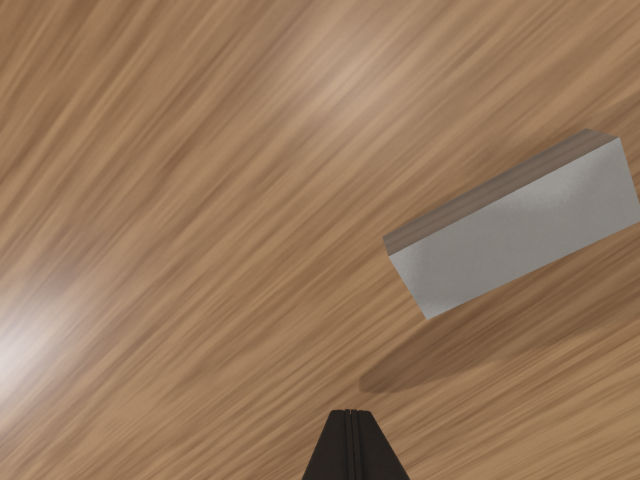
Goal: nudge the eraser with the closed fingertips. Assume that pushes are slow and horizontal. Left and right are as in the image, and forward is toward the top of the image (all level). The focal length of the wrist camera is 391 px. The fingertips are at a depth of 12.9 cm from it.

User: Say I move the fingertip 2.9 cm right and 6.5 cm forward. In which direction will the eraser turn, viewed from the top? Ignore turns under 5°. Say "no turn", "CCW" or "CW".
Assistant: CW

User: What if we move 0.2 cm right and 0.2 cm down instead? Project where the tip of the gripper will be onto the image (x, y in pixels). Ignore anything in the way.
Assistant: (355, 410)

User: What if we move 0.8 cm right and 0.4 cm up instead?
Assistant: (375, 428)

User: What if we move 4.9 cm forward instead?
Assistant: (355, 289)
